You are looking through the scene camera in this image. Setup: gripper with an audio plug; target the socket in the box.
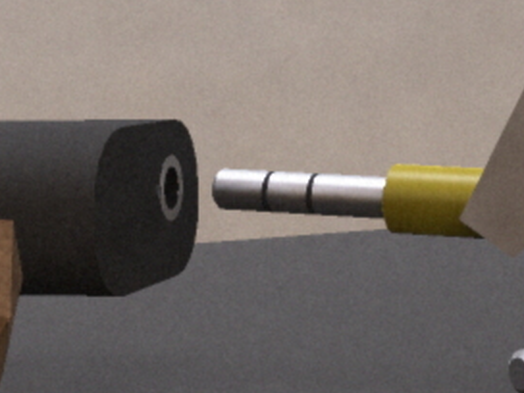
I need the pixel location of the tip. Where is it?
[218, 188]

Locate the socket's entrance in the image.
[171, 187]

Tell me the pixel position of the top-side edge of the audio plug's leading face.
[218, 174]

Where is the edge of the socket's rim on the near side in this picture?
[163, 187]

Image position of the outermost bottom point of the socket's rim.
[171, 209]

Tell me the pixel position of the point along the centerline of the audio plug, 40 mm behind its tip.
[457, 202]

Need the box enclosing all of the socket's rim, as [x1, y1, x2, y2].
[163, 166, 178, 209]

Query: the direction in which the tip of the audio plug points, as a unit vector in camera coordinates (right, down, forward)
[-0.93, 0.00, 0.36]

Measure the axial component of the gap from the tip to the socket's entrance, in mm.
7.9 mm

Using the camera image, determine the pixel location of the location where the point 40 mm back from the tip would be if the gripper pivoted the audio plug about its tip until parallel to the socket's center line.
[466, 188]

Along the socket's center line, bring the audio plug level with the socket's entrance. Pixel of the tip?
[170, 188]

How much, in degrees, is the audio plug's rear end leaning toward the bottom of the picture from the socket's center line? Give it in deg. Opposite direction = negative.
+2.9

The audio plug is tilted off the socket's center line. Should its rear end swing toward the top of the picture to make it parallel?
Yes

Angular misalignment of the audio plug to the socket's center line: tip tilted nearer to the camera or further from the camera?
Further

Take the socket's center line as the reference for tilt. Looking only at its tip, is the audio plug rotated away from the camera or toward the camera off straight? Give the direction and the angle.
Away from the camera, 7.3°
